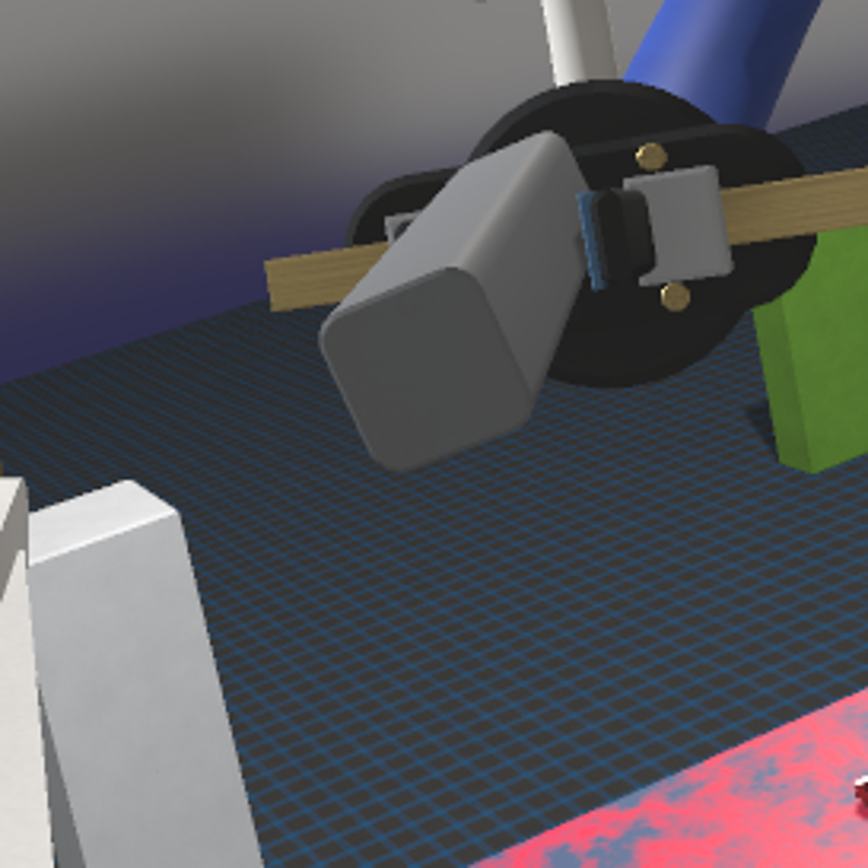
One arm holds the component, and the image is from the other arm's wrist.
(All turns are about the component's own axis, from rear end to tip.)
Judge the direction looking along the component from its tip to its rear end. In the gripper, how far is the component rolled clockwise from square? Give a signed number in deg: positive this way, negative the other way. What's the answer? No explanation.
-14

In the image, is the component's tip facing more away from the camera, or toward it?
toward

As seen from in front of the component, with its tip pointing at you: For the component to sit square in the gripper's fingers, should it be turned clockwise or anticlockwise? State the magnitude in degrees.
14° clockwise
